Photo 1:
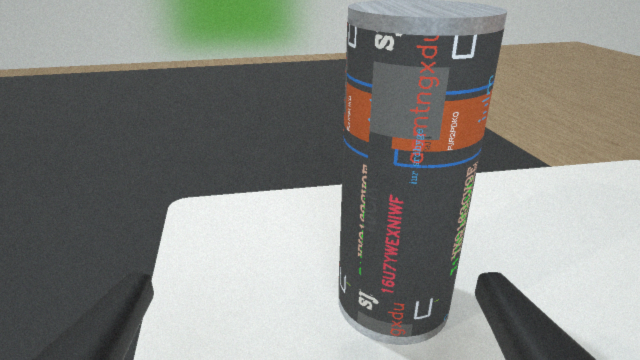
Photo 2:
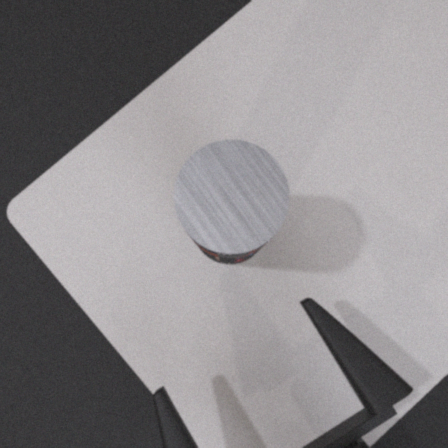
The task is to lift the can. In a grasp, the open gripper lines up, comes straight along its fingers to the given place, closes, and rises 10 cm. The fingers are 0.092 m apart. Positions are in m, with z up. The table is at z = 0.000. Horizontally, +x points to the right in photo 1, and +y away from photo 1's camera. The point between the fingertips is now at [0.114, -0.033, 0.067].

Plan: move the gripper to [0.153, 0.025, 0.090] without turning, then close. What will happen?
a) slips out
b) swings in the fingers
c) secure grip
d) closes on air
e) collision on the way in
c

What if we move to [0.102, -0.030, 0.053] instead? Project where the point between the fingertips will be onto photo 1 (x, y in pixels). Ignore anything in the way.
[276, 312]

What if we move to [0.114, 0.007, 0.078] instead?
[316, 183]

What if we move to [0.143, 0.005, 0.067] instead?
[396, 213]

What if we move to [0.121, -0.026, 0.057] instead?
[336, 294]

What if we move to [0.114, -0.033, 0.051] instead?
[315, 325]

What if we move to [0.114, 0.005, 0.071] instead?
[316, 202]

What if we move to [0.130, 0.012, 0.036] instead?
[355, 268]
